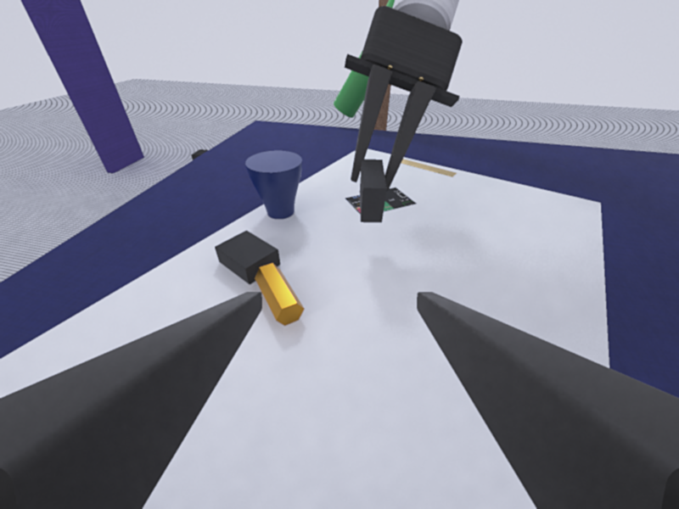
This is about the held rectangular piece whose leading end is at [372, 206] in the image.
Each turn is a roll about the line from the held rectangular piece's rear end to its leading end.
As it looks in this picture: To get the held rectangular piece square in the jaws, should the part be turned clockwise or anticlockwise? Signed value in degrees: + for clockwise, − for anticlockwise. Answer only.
15

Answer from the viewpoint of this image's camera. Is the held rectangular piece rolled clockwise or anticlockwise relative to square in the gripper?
Anticlockwise

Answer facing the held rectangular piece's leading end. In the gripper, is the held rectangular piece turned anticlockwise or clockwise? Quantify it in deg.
15 degrees anticlockwise

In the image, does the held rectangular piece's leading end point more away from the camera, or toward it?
Toward

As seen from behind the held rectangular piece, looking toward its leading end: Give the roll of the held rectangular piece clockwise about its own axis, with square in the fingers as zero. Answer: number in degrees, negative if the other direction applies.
15
